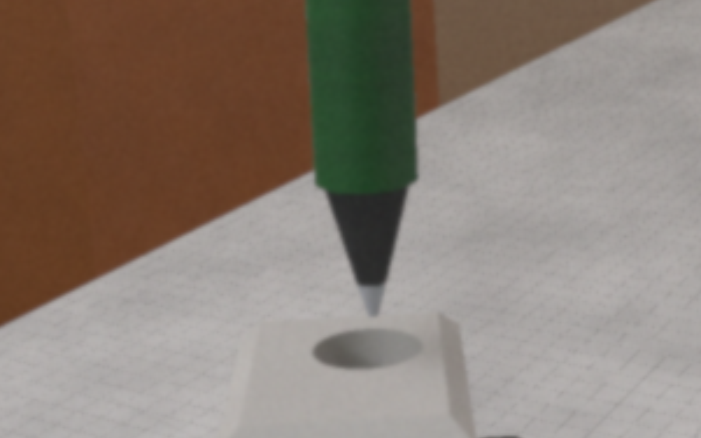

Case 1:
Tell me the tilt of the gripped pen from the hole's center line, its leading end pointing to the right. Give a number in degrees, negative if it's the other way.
0

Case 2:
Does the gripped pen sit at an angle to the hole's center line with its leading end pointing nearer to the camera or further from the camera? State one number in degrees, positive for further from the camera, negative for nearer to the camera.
0

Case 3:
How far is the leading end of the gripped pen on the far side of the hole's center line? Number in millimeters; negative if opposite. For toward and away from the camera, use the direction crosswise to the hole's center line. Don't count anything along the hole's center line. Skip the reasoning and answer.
-4.5

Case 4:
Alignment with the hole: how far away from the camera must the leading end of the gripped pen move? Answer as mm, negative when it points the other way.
4.5
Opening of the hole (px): [367, 348]
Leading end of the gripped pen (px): [373, 315]
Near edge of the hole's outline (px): [368, 369]
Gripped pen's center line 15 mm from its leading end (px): [366, 171]
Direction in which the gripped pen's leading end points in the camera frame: [0.04, 0.99, 0.15]
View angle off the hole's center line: 69°
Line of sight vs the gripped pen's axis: 70°
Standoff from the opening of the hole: 5.2 mm
